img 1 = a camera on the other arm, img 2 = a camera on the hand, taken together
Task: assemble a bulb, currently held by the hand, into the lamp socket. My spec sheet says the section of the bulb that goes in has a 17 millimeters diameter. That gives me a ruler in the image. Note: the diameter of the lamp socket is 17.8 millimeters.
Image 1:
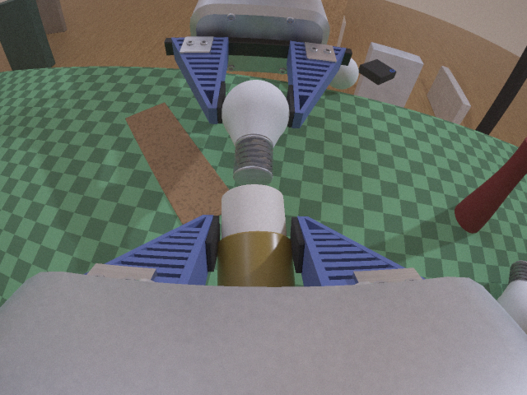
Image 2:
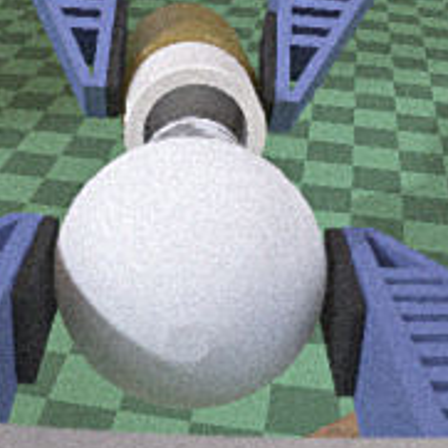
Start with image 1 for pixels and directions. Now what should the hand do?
Swing the bulb's back end 4° left, pivoting on its leading end. Move the bulb 1 mm left and 2 mm to the near side. Then push it straight in.
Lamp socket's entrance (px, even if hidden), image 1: [252, 199]
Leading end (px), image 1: [252, 178]
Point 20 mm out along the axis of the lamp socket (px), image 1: [250, 156]
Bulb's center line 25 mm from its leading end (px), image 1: [254, 132]
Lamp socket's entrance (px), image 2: [195, 134]
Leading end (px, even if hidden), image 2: [194, 166]
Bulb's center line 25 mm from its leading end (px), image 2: [191, 232]
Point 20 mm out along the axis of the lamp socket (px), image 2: [203, 177]
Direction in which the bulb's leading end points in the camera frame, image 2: [-0.01, -0.35, 0.94]
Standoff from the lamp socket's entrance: 10 mm
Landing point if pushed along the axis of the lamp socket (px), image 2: [191, 145]
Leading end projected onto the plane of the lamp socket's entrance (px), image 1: [253, 201]
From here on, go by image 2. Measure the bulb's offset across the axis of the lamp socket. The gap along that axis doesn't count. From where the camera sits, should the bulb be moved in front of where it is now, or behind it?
in front
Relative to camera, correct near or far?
Near
